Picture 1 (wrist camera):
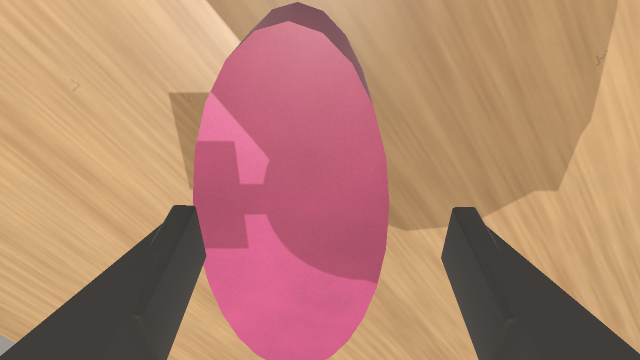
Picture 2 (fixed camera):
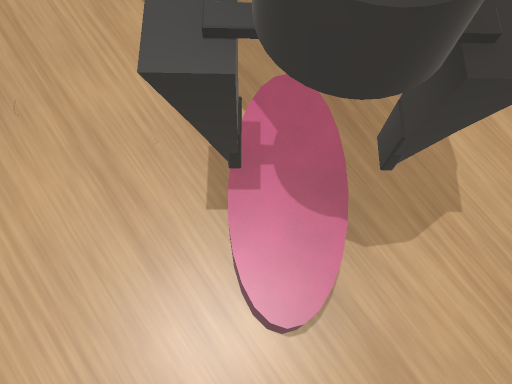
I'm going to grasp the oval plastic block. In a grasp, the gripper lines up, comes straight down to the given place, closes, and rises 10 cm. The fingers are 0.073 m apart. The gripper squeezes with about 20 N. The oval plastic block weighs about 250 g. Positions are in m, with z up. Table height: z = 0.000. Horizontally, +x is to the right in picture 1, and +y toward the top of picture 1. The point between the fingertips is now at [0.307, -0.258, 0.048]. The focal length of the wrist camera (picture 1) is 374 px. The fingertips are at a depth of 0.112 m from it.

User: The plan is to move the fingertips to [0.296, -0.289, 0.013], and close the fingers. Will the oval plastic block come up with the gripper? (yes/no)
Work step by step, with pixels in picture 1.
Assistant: Open fingertips: [212, 233] and [384, 235]
Their height above the table: 0.013 m
Way in: clear.
The fingers overlap it by 0.024 m from their tips.
Width at the pads: 0.064 m
Once gripped, the pads press on it head-on.
Weight: about 250 g
Center of mass: [295, 214], 0.015 m horizontally from the middle of where it's gripped
The pads can hold that.
Answer: yes
